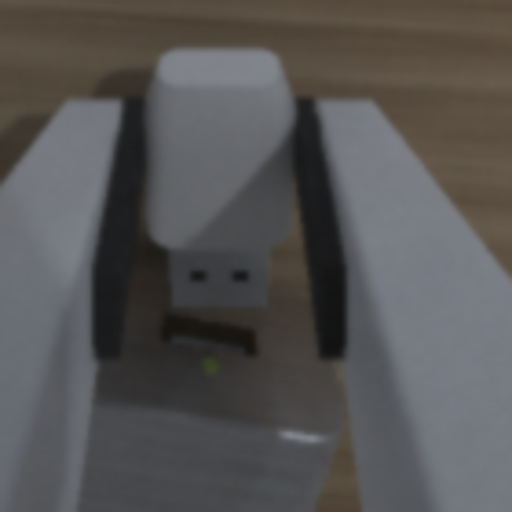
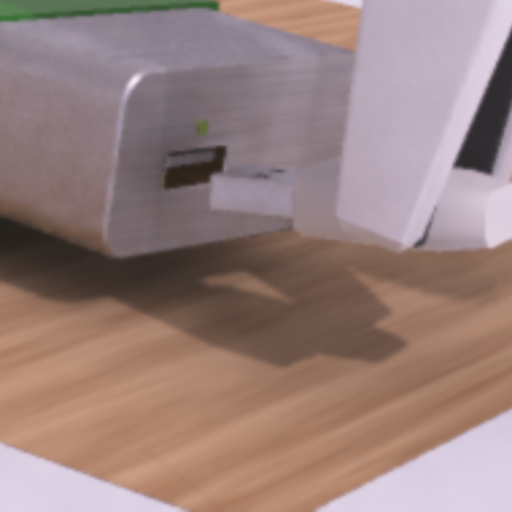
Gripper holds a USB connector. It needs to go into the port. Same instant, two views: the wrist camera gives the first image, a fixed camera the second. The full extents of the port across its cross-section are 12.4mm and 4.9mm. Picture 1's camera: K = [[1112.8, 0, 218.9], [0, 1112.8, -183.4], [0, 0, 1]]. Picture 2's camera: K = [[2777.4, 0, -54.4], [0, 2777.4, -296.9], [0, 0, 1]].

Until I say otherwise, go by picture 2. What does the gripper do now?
Swing the USB connector's rear end 12° down in the image and 11° toward the camera, pivoting on its tip. Move the USB connector 1.0 mm up in the image. Then guide it straight in.
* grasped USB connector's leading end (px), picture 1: [219, 294]
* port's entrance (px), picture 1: [209, 335]
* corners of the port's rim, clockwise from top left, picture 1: [162, 312], [255, 329], [257, 358], [161, 341]
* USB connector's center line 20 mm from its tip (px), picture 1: [219, 174]
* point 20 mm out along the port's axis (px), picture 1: [248, 204]
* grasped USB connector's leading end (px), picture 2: [227, 186]
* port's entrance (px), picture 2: [195, 167]
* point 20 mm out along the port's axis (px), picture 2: [321, 210]
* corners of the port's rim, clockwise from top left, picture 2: [167, 152], [227, 144], [221, 181], [162, 190]
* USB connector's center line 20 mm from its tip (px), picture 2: [377, 202]
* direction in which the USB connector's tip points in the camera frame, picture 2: [-0.88, -0.01, 0.48]
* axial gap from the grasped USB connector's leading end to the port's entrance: 5.5 mm
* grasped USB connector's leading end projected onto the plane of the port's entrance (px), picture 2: [193, 175]
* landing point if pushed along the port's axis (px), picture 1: [209, 328]
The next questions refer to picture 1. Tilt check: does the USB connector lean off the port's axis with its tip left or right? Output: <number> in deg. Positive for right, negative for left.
12
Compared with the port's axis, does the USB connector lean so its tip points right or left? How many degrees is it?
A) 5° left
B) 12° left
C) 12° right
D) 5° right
C
